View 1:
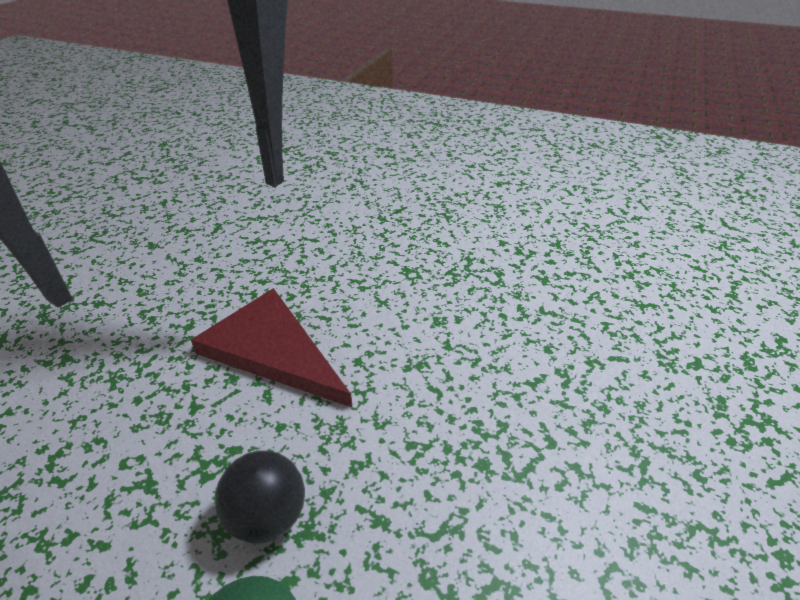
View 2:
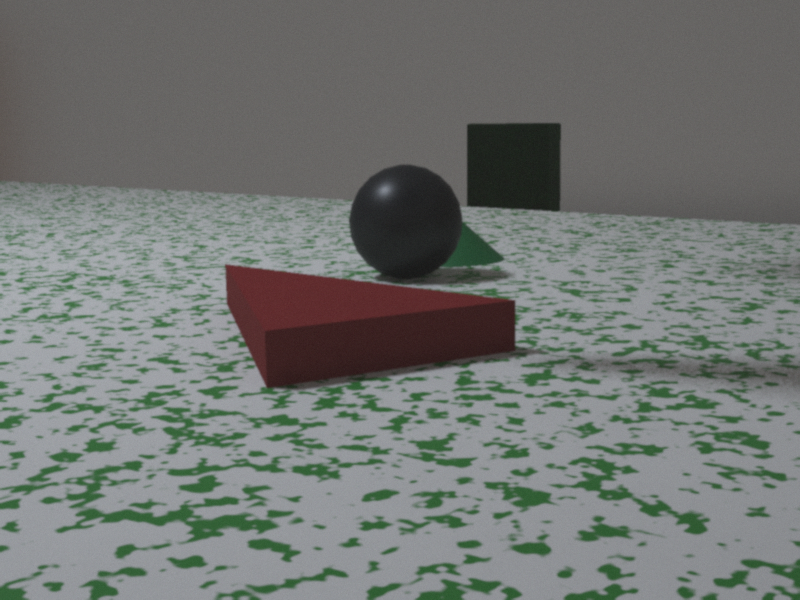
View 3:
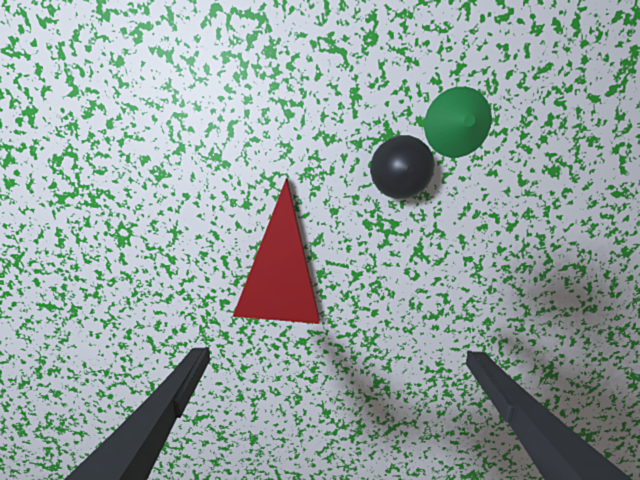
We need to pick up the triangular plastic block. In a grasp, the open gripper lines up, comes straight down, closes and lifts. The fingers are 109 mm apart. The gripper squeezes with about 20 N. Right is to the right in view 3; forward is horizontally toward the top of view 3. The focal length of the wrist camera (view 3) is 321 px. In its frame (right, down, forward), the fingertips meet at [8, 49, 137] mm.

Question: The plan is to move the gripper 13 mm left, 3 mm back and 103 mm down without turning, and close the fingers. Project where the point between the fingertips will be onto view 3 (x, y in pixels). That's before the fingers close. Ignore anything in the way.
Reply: [313, 272]

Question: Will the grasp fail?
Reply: No.

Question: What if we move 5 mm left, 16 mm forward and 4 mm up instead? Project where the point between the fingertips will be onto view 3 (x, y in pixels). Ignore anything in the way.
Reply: [327, 327]

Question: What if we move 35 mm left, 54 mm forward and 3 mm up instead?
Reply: [247, 235]

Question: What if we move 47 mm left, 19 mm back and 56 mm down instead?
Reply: [256, 325]

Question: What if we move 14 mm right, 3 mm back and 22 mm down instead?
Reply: [365, 333]

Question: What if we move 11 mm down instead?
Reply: [337, 340]

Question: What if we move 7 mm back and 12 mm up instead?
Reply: [340, 388]

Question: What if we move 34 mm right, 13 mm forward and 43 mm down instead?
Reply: [397, 285]

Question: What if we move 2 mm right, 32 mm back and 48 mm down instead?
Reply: [335, 351]
